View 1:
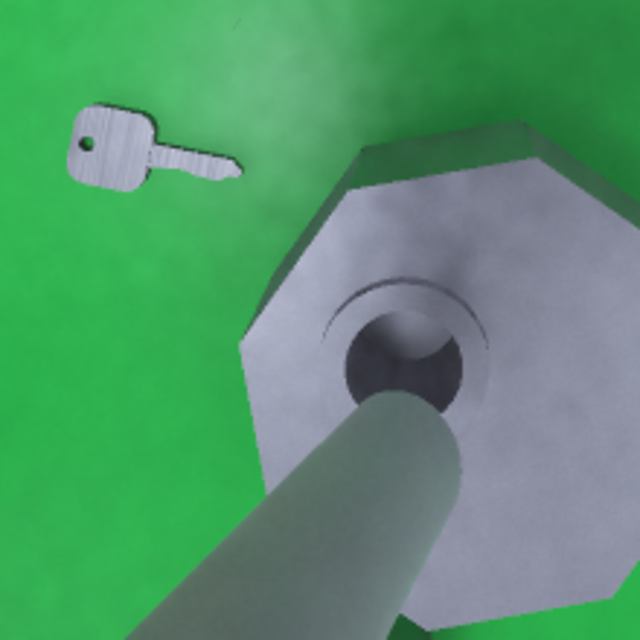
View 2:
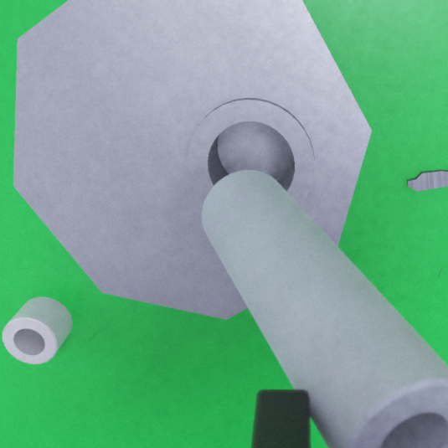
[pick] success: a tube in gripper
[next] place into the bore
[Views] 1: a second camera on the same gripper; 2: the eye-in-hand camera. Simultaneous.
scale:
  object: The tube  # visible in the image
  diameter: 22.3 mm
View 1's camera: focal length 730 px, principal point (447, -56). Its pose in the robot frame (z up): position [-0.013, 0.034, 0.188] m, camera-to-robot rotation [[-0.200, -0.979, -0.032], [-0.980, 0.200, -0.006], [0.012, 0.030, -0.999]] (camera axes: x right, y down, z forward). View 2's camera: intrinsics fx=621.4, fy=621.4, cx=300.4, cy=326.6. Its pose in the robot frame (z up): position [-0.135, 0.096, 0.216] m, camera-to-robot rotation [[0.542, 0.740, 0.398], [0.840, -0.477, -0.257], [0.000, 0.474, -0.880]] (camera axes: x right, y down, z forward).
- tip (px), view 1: (398, 463)
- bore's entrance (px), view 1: (403, 368)
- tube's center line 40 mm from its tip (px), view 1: (282, 620)
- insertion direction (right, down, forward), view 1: [-0.01, -0.03, 1.00]
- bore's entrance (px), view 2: (251, 166)
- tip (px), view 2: (245, 213)
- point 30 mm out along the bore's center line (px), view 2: (242, 196)
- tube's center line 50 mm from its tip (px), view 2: (322, 317)
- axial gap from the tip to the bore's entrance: 32 mm
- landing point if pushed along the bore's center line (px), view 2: (254, 179)
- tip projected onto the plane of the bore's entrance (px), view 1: (407, 351)
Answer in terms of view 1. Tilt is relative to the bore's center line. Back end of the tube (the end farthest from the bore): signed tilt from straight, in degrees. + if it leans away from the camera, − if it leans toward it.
-12°
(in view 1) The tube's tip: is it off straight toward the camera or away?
Away, by 12°.
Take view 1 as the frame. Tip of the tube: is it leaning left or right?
Right.
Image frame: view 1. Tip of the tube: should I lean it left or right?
Left.
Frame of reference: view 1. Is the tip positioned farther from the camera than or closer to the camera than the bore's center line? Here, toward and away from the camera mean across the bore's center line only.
closer
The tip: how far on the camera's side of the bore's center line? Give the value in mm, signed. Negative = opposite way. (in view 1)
4
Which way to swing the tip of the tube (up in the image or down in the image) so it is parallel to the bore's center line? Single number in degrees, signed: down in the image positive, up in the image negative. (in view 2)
6
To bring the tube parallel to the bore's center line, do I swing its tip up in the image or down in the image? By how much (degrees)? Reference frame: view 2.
down, 6°
